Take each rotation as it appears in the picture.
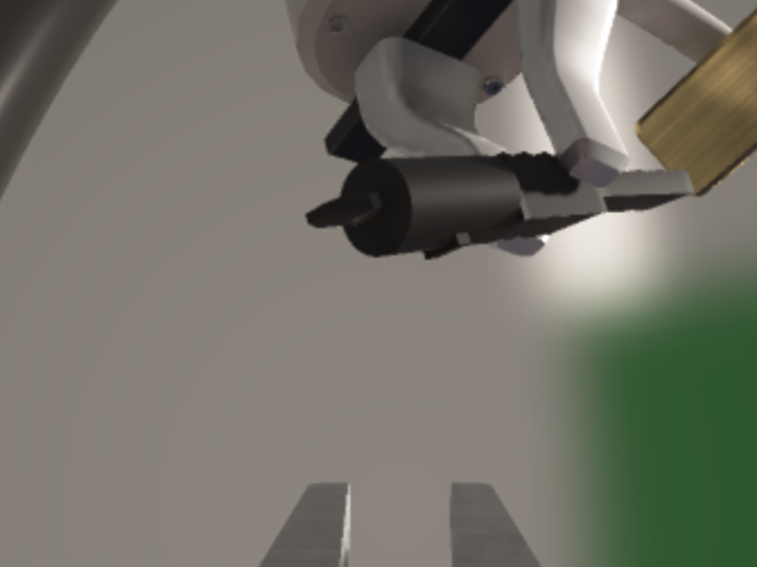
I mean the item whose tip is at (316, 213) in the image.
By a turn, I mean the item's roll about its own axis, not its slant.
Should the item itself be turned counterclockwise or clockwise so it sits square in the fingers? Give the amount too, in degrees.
counterclockwise, 19.6°

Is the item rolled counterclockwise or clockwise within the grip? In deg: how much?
clockwise, 19.6°
